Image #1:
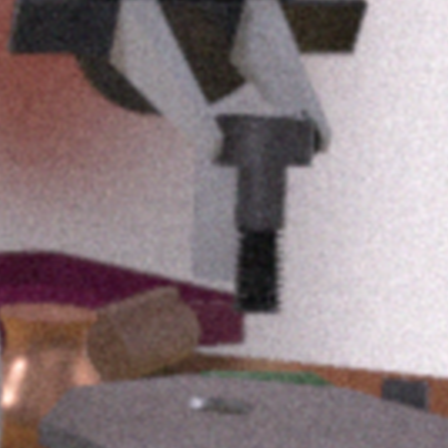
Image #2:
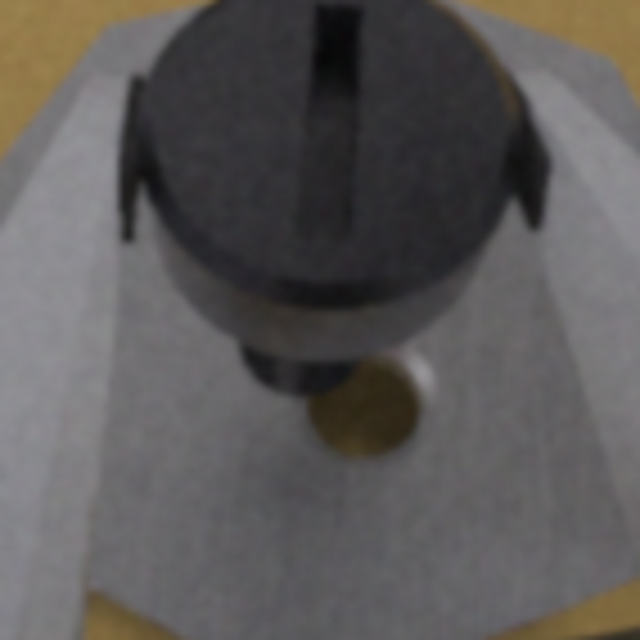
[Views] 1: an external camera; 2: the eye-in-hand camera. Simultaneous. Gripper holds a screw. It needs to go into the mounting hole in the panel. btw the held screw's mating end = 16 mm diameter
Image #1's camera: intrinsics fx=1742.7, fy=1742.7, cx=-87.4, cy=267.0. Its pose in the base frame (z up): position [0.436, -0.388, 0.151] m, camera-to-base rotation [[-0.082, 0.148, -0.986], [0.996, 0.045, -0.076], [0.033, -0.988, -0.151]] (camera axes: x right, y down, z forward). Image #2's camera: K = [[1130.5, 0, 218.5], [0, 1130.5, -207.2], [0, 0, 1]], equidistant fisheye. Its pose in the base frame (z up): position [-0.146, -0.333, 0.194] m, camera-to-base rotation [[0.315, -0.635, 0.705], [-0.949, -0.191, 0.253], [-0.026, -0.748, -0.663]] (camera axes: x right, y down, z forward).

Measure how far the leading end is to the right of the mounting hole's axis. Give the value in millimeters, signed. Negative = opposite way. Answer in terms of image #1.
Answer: 9.0
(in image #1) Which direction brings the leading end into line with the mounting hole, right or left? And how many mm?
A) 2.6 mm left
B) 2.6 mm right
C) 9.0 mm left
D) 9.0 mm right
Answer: C
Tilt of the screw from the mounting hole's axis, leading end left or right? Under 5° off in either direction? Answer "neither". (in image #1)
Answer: neither
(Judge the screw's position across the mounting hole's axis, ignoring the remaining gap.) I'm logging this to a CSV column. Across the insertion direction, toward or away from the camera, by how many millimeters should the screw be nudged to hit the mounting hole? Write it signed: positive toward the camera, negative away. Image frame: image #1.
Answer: 5.1
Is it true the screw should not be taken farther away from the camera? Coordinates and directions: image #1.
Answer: Yes
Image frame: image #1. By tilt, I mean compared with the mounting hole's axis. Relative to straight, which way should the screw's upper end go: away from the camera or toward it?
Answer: Its upper end should go toward the camera.
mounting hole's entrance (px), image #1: [221, 405]
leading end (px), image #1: [257, 311]
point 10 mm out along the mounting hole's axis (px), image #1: [223, 374]
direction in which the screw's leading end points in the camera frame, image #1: [-0.02, 1.00, 0.08]
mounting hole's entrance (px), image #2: [366, 399]
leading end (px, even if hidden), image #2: [302, 340]
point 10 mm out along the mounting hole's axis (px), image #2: [372, 378]
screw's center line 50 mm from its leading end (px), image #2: [325, 171]
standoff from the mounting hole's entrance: 29.1 mm
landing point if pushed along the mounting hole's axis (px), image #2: [295, 408]
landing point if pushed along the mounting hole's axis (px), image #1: [251, 404]
